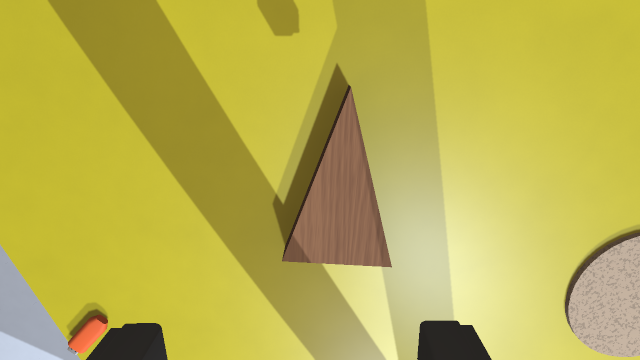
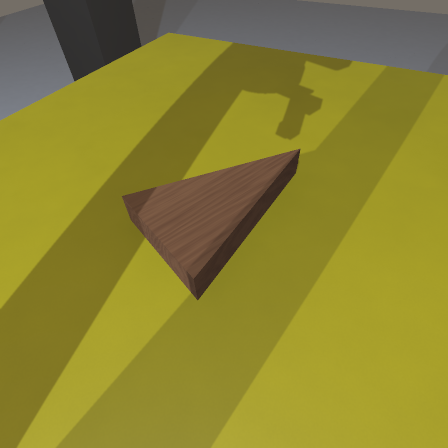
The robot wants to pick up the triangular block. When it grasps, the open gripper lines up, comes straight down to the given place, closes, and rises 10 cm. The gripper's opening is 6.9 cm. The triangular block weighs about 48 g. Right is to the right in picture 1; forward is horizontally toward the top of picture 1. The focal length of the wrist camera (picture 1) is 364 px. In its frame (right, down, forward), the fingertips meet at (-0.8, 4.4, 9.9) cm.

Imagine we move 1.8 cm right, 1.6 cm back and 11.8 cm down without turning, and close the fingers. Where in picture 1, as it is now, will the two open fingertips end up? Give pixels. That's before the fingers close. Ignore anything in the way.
(280, 219) and (396, 218)

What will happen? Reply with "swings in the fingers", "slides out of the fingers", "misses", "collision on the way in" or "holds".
misses
